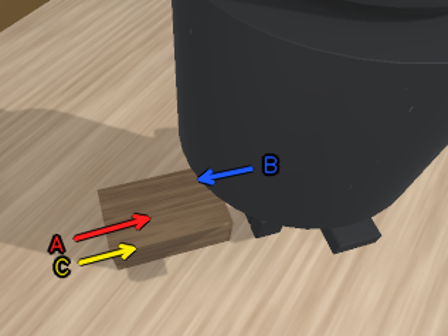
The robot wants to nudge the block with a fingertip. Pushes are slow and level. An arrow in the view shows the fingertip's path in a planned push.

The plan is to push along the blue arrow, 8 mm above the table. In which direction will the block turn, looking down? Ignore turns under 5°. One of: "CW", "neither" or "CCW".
CCW
